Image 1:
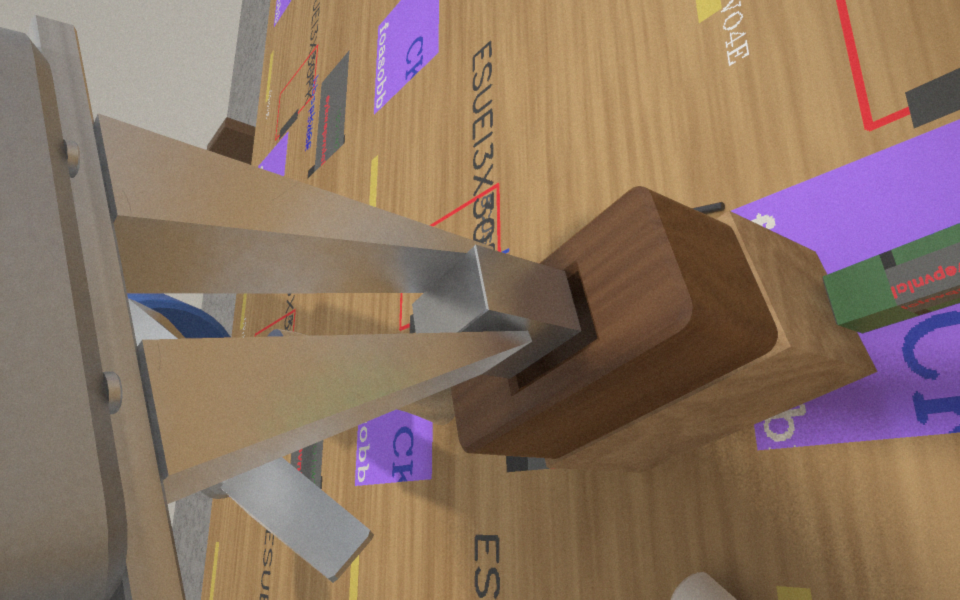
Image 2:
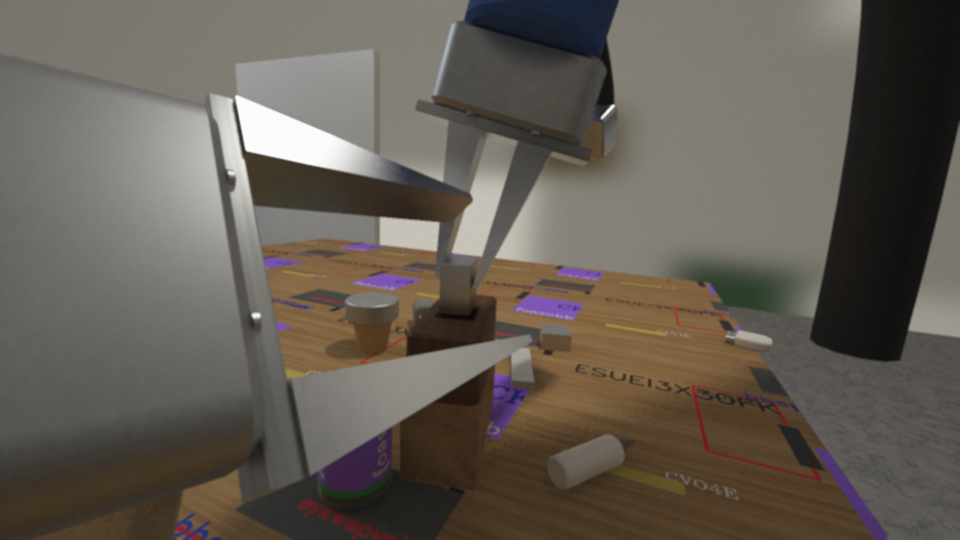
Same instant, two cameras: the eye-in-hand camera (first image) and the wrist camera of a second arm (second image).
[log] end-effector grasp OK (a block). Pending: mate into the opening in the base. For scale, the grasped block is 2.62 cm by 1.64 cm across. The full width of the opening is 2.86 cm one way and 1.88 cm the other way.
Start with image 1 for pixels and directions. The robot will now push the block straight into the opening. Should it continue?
Yes. It's lined up and straight, so push it straight in.
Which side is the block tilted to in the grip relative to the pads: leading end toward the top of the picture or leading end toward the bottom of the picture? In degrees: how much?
14° down
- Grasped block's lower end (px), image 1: [537, 326]
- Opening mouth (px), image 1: [542, 330]
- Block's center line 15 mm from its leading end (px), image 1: [489, 316]
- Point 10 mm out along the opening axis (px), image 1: [512, 323]
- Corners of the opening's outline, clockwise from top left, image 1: [500, 324], [573, 268], [592, 337], [514, 388]
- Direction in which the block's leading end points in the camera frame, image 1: [0.79, 0.18, 0.58]
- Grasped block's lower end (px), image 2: [458, 307]
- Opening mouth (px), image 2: [459, 310]
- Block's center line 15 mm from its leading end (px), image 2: [459, 282]
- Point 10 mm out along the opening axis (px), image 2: [460, 293]
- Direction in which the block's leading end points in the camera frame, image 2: [-0.05, 0.98, 0.20]
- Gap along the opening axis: 1.7 mm
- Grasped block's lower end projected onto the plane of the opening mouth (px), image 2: [458, 310]
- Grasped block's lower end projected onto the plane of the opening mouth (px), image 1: [542, 327]
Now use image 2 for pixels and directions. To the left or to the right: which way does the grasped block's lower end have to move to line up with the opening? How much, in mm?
0.6 mm right
